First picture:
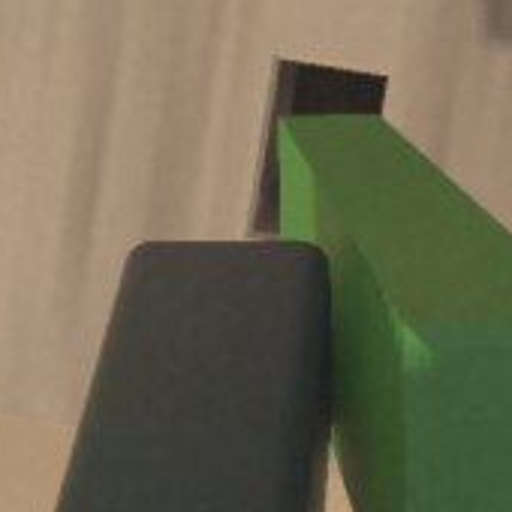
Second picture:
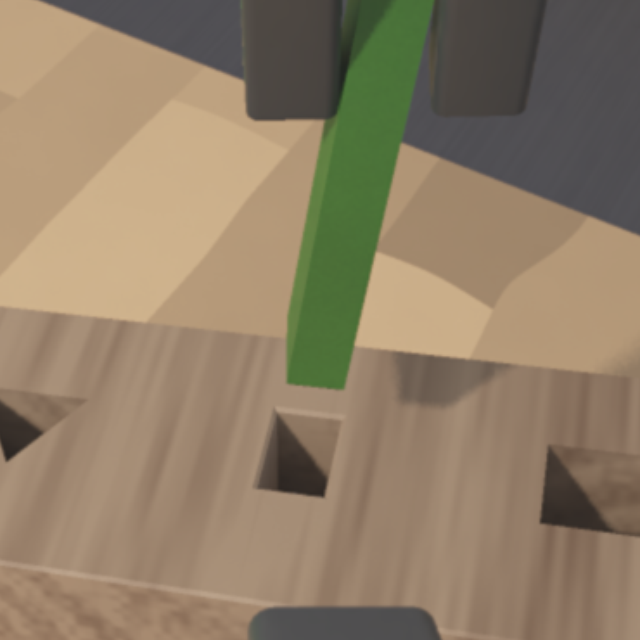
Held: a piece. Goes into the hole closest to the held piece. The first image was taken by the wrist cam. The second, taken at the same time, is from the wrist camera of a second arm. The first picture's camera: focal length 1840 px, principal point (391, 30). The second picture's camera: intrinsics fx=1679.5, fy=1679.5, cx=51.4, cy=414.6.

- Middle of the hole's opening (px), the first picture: (319, 154)
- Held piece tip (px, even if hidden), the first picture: (328, 201)
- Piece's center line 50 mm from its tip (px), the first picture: (406, 332)
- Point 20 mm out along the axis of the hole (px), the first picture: (306, 194)
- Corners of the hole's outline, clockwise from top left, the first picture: (279, 58), (388, 76), (359, 250), (251, 232)
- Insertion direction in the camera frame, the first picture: [0.02, -0.10, 0.99]
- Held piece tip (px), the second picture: (313, 357)
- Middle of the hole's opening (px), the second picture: (300, 451)
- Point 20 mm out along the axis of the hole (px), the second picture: (300, 361)
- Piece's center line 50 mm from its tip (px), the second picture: (373, 73)
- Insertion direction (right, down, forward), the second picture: [0.10, 0.70, 0.71]
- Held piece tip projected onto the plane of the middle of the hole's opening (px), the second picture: (312, 453)
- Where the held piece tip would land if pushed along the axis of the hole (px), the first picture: (340, 159)
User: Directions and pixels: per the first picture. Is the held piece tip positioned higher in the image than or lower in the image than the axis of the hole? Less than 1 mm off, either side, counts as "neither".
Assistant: neither
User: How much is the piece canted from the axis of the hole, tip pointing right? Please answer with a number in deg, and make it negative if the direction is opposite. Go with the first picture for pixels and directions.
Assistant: -8
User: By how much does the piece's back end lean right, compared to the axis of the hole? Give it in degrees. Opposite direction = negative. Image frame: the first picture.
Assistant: 8
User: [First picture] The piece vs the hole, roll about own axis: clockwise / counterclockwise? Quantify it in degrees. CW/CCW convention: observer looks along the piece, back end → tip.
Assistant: Counterclockwise, 10°
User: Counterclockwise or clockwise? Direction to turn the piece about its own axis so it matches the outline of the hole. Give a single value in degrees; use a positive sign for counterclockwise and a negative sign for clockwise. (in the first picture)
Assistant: -10
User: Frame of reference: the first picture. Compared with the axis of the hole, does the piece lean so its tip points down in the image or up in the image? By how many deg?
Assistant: Down, 2°
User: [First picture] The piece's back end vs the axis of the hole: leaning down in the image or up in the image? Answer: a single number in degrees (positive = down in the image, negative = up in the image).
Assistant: -2
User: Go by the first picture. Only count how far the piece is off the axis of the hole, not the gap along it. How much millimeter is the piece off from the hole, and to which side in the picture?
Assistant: 2.0 mm to the right
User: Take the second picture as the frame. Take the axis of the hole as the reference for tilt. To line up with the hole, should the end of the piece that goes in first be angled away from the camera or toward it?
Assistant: away
